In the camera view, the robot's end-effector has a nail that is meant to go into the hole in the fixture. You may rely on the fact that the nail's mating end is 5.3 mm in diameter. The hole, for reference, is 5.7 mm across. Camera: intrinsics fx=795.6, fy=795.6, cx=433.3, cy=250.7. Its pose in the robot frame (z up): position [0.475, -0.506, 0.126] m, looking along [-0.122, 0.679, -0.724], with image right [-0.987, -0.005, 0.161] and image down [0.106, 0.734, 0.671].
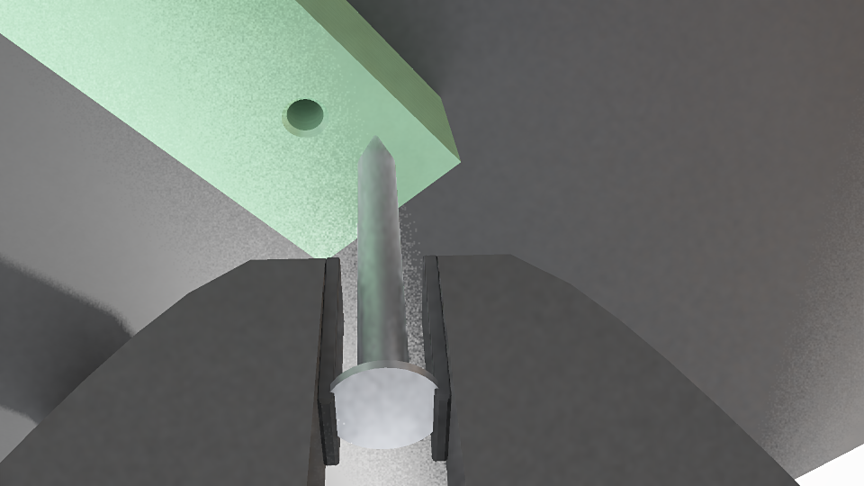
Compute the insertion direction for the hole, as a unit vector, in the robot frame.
[0.00, 0.00, -1.00]
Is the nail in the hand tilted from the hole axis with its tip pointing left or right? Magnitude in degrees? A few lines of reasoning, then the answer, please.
Tip at [375, 137]
50 mm back along its center line: [384, 387]
If it were straight, that would be at [427, 411]
The difference has a component of 41.0 px left
At about 9.85 px/mm, that's 41.0 / 9.85 = 4.2 mm
Its tail end leans asin(4.2 / 50) = 5° that way, so its tip points right
=> Right, 5°
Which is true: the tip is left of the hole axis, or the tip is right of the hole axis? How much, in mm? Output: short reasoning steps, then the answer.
Tip at [375, 137], hole at [305, 117]
Gap along the axis ≈ 7.0 mm
Pushed straight in, it lands at [370, 111]
Its miss has a component of 65.4 px right
Scale that way ≈ 6.49 px/mm
Offset = 65.4 / 6.49 = 10.1 mm
=> Right, 10.1 mm
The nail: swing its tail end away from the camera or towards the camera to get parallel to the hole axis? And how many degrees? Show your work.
Tip at [375, 137]
50 mm back along its center line: [384, 387]
If it were straight, that would be at [427, 411]
The difference has a component of 27.4 px towards the camera
At about 5.94 px/mm, that's 27.4 / 5.94 = 4.6 mm
Its tail end leans asin(4.6 / 50) = 5° that way, so its tip points away from the camera
=> Away, 5°
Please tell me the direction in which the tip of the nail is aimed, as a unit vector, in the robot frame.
[-0.09, 0.09, -0.99]
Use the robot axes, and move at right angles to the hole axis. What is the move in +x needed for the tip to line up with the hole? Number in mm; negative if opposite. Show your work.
Move right ≈ -10.1 mm, along [-1.00, -0.04, 0.00]
Move away from the camera ≈ -0.3 mm, along [-0.04, 1.00, 0.00]
x: -10.1 × -1.0 + -0.3 × -0.04 = 10.1 mm
=> 10.1
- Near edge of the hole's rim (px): [302, 102]
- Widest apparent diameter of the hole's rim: 37 px
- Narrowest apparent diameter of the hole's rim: 31 px
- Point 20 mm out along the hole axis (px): [312, 198]
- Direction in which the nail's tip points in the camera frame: [-0.07, -0.61, 0.79]
